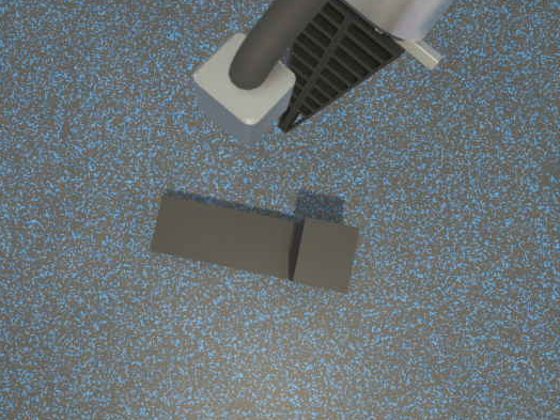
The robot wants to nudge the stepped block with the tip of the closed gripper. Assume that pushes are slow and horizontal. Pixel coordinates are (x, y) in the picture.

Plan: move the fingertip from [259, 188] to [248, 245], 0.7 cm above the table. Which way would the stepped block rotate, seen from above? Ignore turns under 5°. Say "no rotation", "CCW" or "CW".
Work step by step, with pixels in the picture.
In the picture, it goes mostly down.
The center of mass is at [277, 247].
The push's line passes left of the center of mass.
Pushing down, left of the center of mass, turns it counterclockwise.
Answer: CCW
